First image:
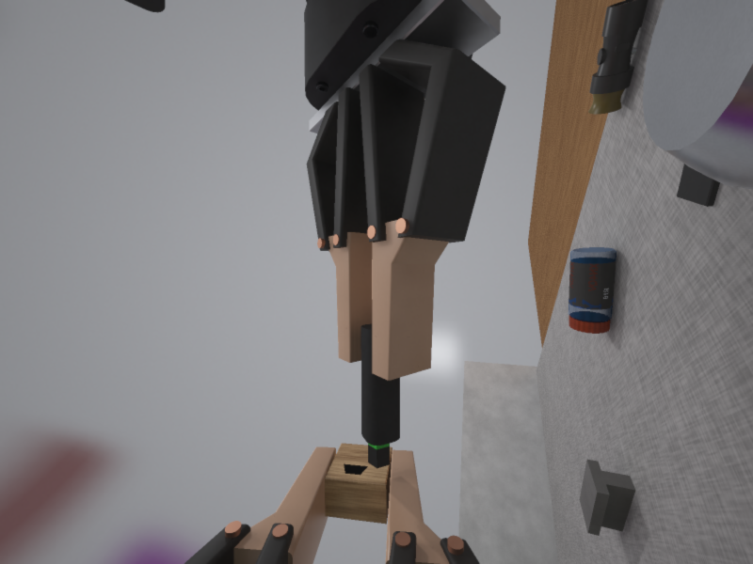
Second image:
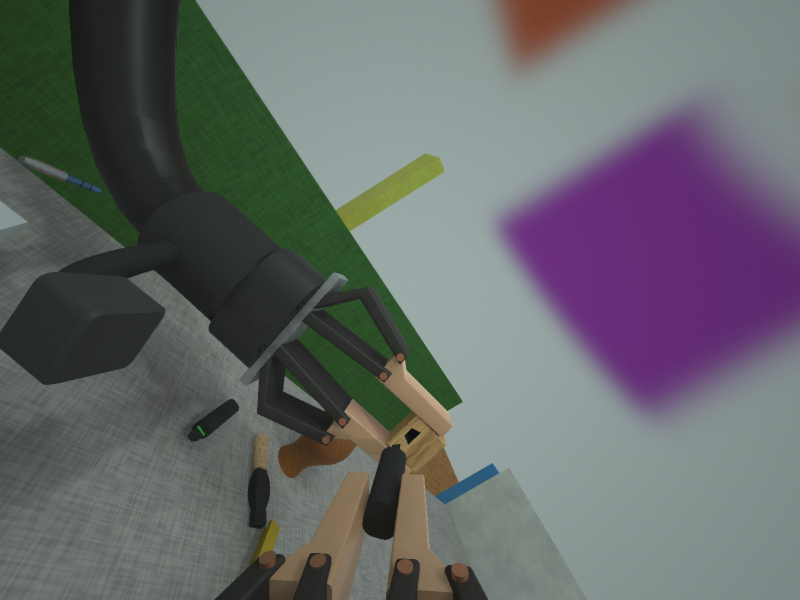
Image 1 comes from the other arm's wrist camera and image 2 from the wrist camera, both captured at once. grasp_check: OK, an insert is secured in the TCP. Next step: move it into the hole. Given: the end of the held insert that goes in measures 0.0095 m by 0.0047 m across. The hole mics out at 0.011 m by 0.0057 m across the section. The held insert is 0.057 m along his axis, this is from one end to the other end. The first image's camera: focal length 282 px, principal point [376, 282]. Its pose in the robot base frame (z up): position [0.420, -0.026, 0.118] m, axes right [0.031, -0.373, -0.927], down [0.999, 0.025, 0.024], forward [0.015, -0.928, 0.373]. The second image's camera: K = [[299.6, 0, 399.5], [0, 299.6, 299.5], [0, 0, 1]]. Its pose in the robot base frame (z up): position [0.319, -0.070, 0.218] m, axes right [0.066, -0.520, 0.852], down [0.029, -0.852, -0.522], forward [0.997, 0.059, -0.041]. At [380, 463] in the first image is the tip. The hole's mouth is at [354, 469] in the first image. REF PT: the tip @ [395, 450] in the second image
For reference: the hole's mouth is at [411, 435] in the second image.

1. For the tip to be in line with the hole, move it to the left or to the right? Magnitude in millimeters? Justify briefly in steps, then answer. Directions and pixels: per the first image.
Tip at [380, 463], hole at [354, 469]
Gap along the axis ≈ 4.7 mm
Pushed straight in, it lands at [381, 474]
Its miss has a component of 26.7 px to the right
Scale that way ≈ 2.38 px/mm
Offset = 26.7 / 2.38 = 11.2 mm
Final answer: 11.2 mm left
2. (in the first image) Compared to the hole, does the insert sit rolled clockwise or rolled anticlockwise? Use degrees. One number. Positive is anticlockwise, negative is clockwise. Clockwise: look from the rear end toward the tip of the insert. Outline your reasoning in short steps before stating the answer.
Across its tip, its midline runs from [370, 466] to [390, 460]
Matched to the hole, that would run from [370, 462] to [391, 464]
So it's rolled about 33° anticlockwise
Final answer: 33
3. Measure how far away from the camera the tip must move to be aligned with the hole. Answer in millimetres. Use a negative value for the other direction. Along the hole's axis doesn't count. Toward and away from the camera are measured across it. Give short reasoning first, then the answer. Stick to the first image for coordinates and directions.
The first image: tip at [380, 463], hole at [354, 469]
The second image: tip at [395, 450], hole at [411, 435]
Let g be the gap along the axis, d the offset away from the first image's camera, and s the offset to the right in the first image
s ≈ 11.2 mm
In the first image it looks 1.4 mm out along the axis: 0.82 g + 0.57 d - 0.03 s = 1.4
In the second image it looks -8.7 mm across the axis (right is positive): 0.88 d - 0.48 s = -8.7
Solving: g = 4.7 mm, d = -3.8 mm
Final answer: 3.8
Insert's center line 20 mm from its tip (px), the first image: [380, 415]
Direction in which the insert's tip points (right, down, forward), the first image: [0.00, 1.00, 0.02]
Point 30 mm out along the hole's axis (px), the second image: [408, 460]
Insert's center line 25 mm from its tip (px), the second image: [390, 474]
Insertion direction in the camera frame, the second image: [0.08, 0.02, 1.00]
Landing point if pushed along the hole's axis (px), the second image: [395, 446]
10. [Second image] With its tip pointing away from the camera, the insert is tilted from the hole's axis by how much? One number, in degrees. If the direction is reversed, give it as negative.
-1
